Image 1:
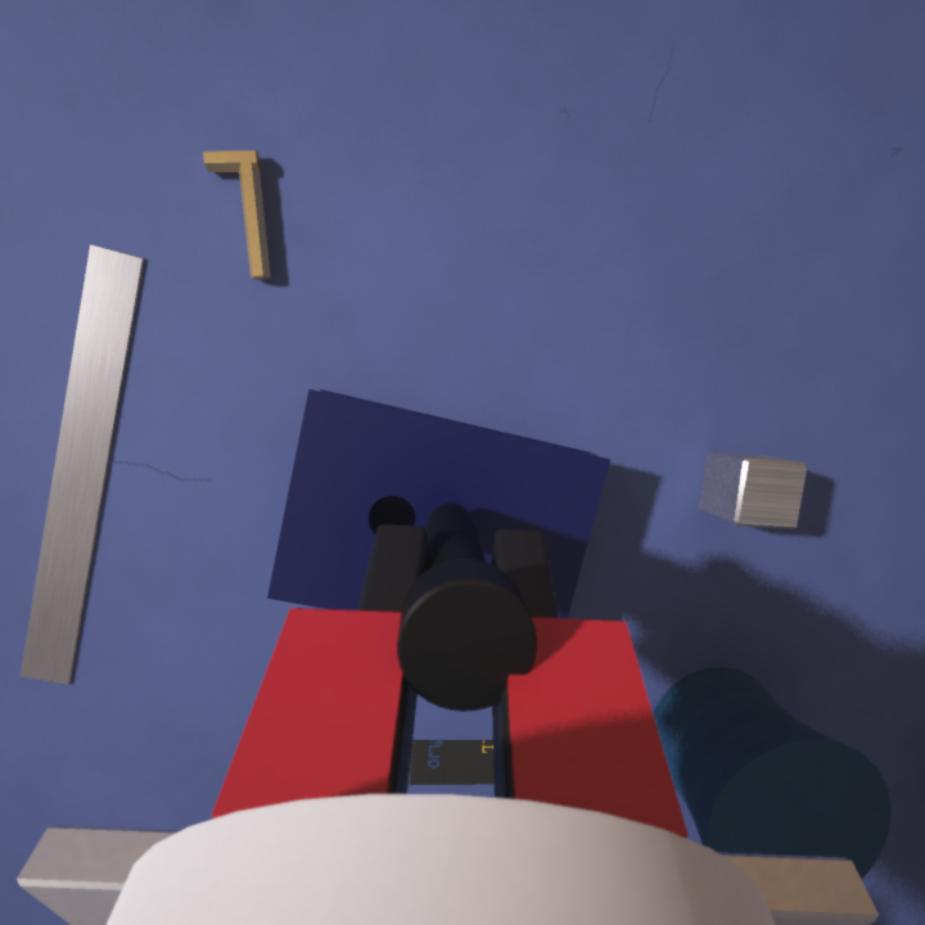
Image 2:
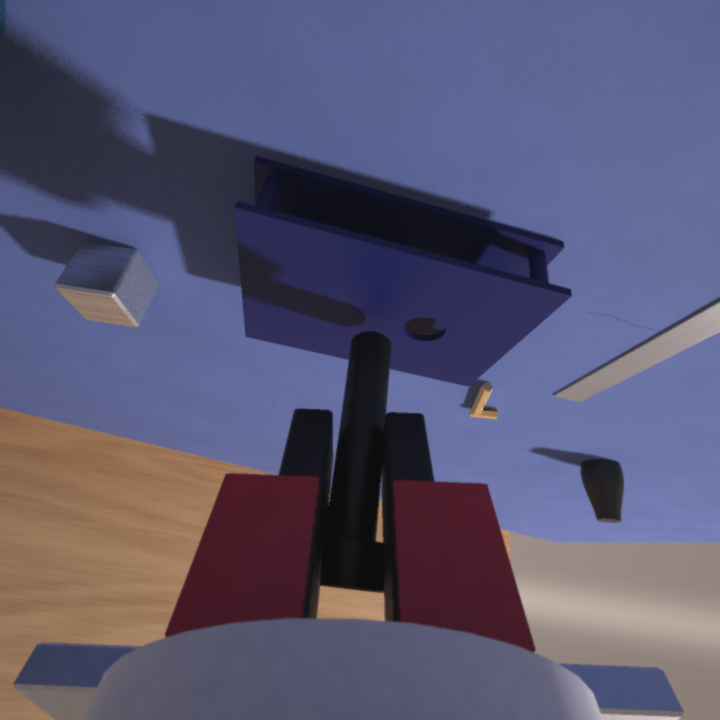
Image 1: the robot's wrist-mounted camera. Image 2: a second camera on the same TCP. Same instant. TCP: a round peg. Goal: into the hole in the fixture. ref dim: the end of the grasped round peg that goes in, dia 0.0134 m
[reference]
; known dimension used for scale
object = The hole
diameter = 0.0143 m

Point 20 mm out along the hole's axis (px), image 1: (388, 537)
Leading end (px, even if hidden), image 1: (450, 524)
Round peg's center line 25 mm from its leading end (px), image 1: (453, 550)
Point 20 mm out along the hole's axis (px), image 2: (420, 382)
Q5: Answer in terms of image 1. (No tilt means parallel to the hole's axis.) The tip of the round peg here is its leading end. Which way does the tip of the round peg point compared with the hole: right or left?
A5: Right
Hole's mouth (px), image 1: (392, 518)
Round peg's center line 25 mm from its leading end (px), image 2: (364, 408)
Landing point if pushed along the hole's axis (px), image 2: (374, 324)
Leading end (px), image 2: (371, 339)
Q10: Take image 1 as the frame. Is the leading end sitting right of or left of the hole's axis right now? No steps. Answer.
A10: Right
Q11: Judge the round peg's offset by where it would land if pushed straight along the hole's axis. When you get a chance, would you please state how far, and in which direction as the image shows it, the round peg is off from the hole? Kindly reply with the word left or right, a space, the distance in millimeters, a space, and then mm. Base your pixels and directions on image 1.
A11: right 17 mm
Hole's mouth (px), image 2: (424, 329)
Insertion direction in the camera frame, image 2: [0.13, -0.87, 0.48]
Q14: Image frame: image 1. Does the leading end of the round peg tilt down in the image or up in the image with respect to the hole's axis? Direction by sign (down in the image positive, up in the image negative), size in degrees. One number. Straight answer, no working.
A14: 0
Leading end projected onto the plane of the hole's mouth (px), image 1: (448, 518)
